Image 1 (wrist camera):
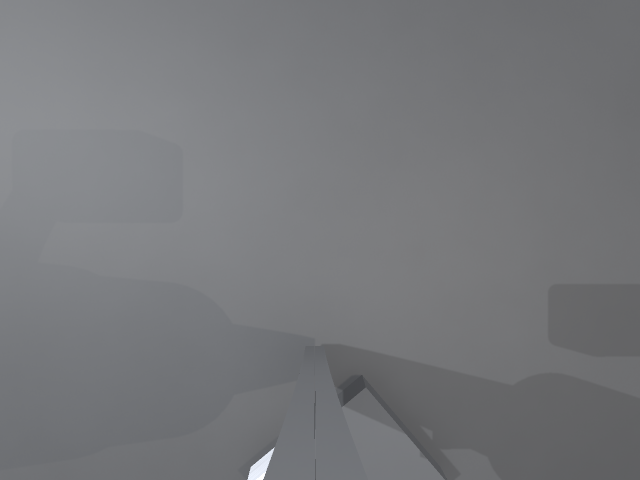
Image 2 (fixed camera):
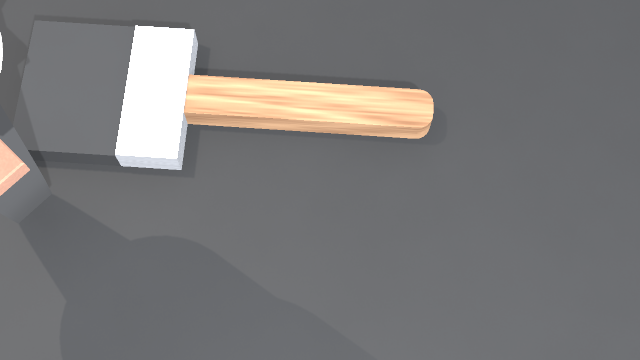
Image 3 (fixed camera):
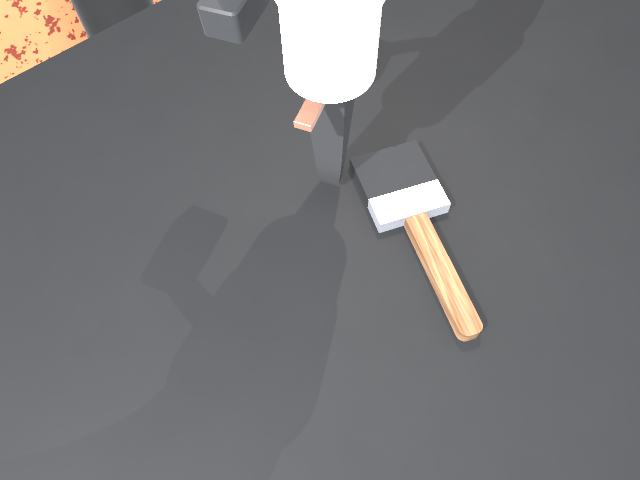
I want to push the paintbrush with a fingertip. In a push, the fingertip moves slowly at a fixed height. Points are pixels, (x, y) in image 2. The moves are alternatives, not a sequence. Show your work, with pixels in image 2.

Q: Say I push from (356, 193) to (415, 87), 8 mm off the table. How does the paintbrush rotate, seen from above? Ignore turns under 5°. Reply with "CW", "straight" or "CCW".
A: Center of mass: (176, 98)
Looking along the push, its line passes 89 mm right of the center of mass.
Pushing on the right turns it counterclockwise.
Answer: CCW

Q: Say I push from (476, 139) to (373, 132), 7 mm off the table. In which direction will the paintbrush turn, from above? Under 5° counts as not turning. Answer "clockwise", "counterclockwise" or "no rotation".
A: Center of mass: (176, 98)
Looking along the push, its line passes 10 mm left of the center of mass.
The fingertip meets that side 45° from head-on, so it slides along it, and the force ends up near the center of mass.
Answer: no rotation

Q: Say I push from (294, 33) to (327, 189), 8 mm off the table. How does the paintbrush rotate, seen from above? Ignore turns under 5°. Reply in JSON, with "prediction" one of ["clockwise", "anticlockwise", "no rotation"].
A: Center of mass: (176, 98)
Looking along the push, its line passes 56 mm left of the center of mass.
Pushing on the left turns it clockwise.
Answer: {"prediction": "clockwise"}
